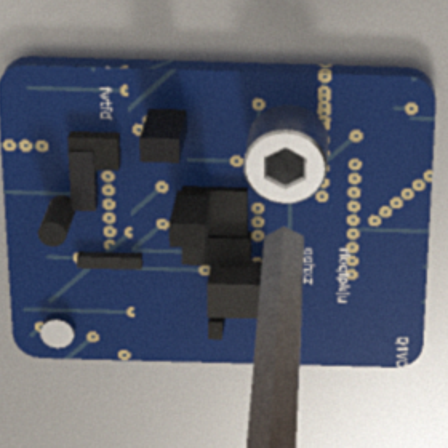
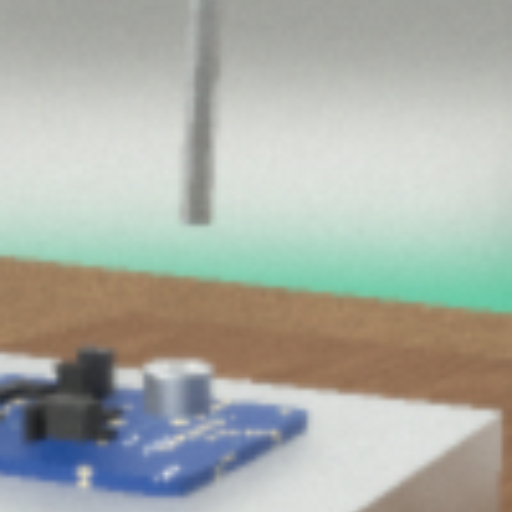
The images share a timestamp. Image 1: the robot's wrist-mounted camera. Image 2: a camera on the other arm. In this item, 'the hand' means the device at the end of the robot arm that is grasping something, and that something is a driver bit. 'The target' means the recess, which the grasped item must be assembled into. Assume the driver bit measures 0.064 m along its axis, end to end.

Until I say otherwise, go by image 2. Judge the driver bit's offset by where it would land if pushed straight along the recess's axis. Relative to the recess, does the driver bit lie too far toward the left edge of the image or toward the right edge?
It lies too far toward the right edge.

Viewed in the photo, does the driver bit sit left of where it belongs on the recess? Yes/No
No

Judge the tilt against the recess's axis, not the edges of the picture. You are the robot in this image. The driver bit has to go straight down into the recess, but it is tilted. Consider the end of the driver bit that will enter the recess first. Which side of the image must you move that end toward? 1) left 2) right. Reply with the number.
2

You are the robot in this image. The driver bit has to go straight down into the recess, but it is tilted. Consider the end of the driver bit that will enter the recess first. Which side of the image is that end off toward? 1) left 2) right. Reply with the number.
1

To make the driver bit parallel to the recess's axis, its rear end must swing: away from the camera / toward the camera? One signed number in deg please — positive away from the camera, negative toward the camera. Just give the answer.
-1

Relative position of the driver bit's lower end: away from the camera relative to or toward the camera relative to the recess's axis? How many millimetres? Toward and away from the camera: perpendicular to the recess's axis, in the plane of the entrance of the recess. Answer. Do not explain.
Away, 3.0 mm
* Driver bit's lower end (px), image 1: (284, 244)
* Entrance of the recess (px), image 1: (285, 168)
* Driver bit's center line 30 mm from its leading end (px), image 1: (274, 399)
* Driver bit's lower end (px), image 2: (195, 223)
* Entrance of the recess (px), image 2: (177, 366)
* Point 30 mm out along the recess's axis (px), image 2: (177, 196)
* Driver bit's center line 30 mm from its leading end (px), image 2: (203, 49)
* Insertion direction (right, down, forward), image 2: [-0.03, 0.98, 0.22]
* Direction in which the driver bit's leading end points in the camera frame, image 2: [-0.07, 0.98, 0.19]
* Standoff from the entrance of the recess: 25.0 mm
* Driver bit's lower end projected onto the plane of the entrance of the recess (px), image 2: (195, 363)
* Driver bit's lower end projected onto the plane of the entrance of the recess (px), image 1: (295, 143)

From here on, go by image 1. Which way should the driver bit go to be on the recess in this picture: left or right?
left
